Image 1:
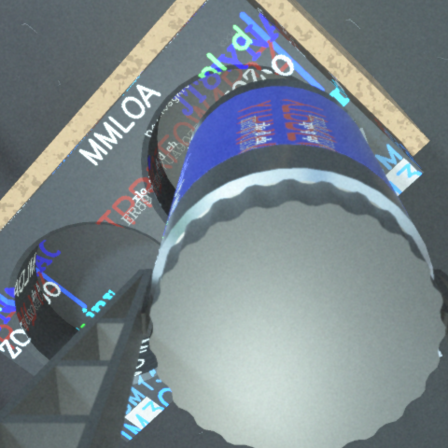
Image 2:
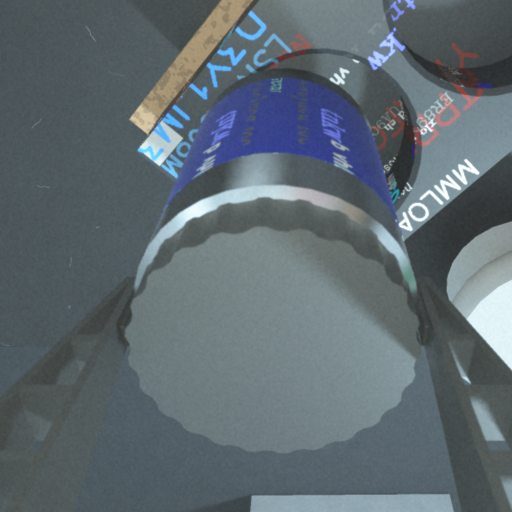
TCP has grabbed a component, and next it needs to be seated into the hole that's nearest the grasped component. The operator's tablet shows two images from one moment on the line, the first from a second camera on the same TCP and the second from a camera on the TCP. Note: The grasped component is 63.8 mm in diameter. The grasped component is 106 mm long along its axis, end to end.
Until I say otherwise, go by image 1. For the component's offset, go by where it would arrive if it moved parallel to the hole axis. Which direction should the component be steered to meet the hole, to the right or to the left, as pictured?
It should be steered to the left.
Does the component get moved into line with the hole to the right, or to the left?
left
